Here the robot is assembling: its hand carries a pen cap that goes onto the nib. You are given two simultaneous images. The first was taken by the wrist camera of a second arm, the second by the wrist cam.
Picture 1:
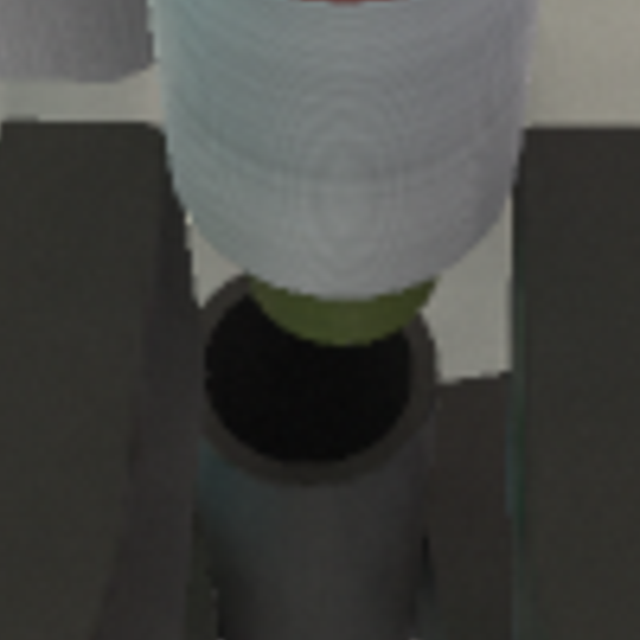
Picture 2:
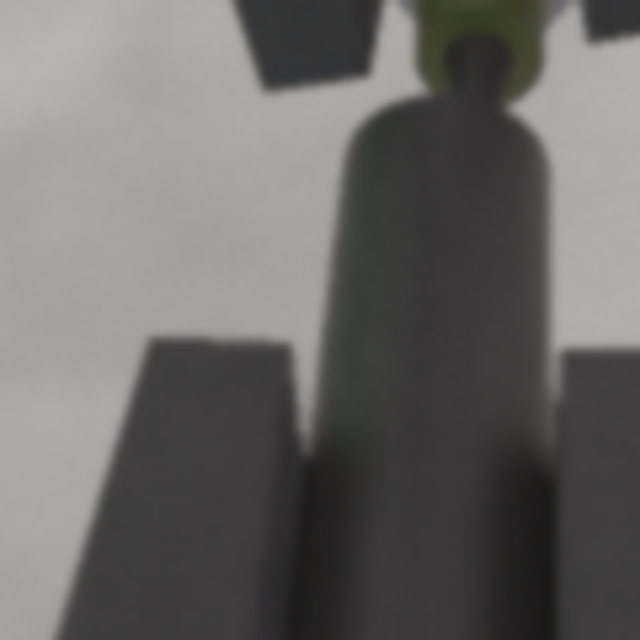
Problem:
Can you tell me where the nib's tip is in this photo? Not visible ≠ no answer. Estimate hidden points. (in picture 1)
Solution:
(342, 317)
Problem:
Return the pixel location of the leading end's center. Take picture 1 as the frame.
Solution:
(308, 368)
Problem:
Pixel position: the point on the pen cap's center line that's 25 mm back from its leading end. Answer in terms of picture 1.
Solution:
(312, 501)
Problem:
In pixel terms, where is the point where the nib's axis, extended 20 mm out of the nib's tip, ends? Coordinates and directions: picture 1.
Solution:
(341, 436)
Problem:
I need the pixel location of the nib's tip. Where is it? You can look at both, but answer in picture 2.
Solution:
(476, 125)
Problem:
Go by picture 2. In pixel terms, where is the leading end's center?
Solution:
(446, 170)
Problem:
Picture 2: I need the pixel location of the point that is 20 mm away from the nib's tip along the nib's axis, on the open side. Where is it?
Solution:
(469, 300)
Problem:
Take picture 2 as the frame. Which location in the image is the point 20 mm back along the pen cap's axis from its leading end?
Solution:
(435, 356)
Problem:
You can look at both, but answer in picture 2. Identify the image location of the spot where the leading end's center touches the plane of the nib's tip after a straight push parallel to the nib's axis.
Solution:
(449, 120)
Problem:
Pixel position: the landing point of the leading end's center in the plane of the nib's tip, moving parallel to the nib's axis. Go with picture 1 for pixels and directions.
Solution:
(307, 329)
